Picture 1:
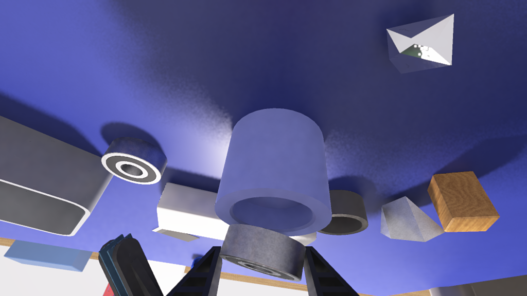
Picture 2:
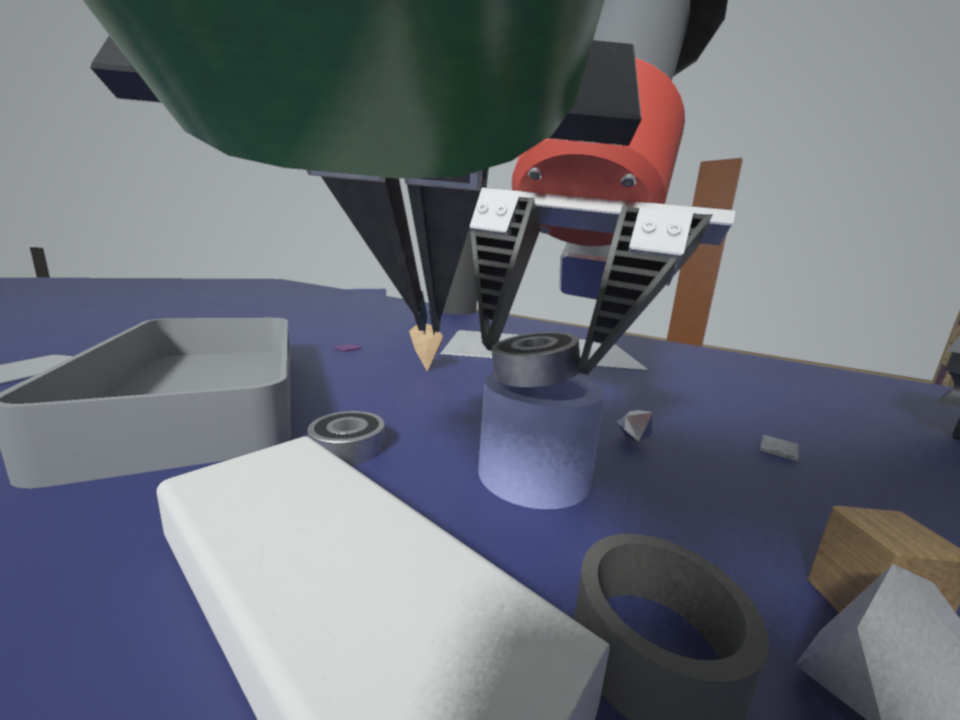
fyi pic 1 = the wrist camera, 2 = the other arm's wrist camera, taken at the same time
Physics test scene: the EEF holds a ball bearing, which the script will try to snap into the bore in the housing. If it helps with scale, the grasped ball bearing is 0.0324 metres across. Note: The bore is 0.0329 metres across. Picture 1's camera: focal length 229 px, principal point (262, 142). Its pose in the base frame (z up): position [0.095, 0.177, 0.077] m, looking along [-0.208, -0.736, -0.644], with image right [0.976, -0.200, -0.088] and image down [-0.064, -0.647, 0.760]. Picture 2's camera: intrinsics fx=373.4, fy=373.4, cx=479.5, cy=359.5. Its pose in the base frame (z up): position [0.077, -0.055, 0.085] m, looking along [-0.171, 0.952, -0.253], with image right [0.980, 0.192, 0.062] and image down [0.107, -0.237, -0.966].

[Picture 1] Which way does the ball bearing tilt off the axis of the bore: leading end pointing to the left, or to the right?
right
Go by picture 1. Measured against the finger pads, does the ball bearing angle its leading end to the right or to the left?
right
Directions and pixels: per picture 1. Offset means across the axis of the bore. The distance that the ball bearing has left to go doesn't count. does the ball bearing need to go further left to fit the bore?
no
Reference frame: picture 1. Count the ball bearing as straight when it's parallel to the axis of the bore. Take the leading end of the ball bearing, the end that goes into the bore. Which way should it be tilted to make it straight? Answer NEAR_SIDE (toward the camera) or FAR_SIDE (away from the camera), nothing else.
FAR_SIDE
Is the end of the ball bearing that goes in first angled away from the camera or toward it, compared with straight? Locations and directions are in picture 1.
toward
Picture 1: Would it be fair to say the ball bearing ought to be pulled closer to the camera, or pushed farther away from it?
pulled
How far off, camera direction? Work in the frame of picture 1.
6 mm too far from the camera.
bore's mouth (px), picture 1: (271, 216)
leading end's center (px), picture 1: (266, 238)
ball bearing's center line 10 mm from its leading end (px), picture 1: (259, 265)
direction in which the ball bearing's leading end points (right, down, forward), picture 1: [0.26, -0.80, 0.54]
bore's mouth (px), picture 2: (543, 384)
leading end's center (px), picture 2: (537, 371)
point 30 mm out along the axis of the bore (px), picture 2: (551, 308)
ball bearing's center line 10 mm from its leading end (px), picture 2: (534, 345)
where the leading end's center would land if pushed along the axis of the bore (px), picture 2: (535, 388)
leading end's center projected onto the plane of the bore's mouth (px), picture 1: (267, 222)
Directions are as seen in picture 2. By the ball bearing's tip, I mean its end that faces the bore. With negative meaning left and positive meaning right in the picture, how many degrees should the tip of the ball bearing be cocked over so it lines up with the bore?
-11°
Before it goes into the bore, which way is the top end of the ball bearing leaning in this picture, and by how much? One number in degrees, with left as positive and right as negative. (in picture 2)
11°
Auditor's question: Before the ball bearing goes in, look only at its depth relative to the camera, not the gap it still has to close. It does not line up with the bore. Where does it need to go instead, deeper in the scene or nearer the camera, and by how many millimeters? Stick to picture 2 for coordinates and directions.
Deeper in the scene, 6 mm
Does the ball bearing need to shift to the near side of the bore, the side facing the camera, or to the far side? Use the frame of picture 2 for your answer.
far
